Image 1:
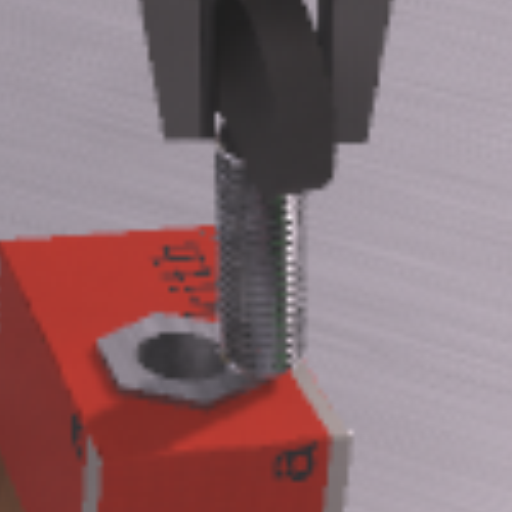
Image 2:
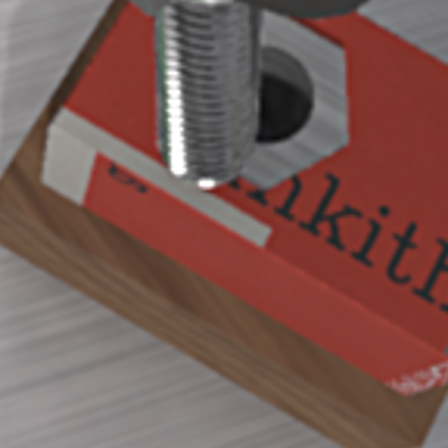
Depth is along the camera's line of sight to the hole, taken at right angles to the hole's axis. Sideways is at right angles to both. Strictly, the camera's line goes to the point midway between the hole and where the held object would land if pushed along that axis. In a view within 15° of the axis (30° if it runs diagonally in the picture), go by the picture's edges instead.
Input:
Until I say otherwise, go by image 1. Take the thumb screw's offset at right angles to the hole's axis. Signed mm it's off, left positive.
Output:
-9 mm
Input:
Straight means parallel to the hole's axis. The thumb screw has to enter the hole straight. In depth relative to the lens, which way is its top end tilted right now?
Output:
Toward the lens
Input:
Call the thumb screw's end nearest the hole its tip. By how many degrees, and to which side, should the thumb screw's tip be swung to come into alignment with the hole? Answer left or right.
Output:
4 degrees, left
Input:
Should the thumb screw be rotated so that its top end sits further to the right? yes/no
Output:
yes
